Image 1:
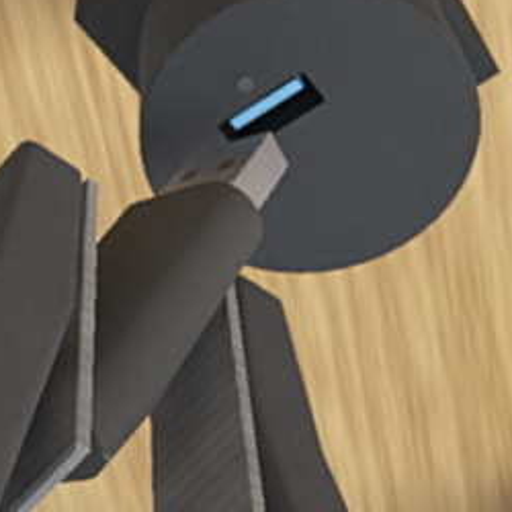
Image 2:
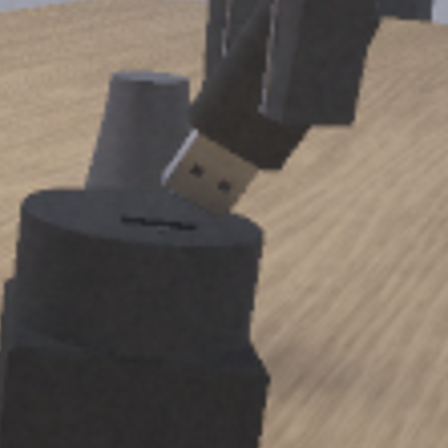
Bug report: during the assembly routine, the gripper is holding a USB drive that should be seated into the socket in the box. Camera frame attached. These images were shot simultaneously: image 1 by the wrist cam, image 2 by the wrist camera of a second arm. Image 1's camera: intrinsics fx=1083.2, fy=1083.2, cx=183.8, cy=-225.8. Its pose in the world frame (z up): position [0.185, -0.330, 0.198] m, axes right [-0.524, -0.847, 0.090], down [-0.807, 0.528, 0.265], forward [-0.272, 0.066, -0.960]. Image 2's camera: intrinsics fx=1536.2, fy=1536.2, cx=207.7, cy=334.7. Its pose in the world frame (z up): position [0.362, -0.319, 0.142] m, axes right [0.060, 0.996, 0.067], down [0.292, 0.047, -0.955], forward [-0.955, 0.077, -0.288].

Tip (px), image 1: (238, 159)
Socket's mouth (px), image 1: (271, 113)
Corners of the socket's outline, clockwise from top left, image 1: (215, 126), (302, 70), (327, 100), (240, 155)
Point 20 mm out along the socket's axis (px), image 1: (292, 232)
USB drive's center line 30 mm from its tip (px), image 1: (104, 341)
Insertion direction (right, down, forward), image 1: [-0.03, -0.31, 0.95]
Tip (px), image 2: (192, 198)
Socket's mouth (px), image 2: (159, 223)
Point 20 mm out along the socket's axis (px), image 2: (175, 104)
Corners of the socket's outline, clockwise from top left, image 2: (120, 216), (194, 224), (198, 231), (122, 223)
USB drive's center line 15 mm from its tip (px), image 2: (242, 128)
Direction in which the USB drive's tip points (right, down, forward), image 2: [-0.53, 0.71, 0.46]
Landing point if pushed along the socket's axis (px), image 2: (188, 227)
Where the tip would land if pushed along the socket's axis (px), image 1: (235, 132)
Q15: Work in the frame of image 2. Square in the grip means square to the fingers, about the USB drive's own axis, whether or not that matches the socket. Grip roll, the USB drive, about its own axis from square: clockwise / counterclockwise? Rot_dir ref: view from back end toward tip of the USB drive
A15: Clockwise
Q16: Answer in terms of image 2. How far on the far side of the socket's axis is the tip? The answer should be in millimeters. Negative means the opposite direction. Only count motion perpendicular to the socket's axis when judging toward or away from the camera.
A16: 0.3
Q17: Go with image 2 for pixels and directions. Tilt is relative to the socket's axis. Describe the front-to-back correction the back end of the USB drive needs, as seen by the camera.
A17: Leaning away from the camera
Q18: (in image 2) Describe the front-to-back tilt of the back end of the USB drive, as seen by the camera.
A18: Leaning toward the camera
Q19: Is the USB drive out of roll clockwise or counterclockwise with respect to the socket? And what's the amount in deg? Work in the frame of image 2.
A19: Clockwise, 3.0°
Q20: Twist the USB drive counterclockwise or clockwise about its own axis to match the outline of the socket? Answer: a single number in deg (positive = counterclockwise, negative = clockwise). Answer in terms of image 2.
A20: 3.0
